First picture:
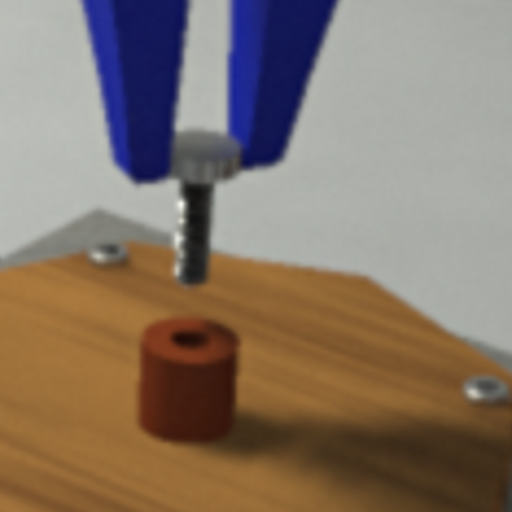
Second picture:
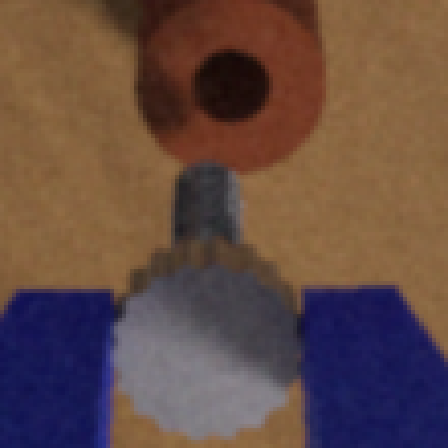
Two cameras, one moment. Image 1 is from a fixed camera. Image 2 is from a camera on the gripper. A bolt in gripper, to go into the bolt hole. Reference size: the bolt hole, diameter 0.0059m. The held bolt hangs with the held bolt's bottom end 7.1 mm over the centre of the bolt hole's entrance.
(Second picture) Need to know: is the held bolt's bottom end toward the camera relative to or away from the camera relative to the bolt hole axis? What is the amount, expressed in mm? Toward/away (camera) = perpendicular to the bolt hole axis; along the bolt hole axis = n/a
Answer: 4.8 mm away
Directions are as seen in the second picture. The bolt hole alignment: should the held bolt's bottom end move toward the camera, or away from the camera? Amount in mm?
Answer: 4.8 mm toward
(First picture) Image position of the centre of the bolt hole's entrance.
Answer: (190, 339)
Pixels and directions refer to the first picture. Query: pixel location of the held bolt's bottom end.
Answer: (191, 279)
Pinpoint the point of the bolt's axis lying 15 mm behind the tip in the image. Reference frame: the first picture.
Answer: (197, 185)
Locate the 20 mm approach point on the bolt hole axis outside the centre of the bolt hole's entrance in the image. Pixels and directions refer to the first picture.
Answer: (198, 214)
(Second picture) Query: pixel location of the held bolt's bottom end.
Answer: (206, 191)
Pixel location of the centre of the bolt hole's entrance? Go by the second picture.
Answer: (231, 86)
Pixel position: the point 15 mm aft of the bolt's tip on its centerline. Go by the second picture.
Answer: (207, 299)
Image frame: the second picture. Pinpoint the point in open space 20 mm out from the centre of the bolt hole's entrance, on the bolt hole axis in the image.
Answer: (234, 215)
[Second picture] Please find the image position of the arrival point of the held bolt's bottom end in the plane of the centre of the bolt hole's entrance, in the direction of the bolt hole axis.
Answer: (206, 146)
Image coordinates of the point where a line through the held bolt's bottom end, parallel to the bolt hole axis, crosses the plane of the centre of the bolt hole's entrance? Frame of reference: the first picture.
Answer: (188, 323)
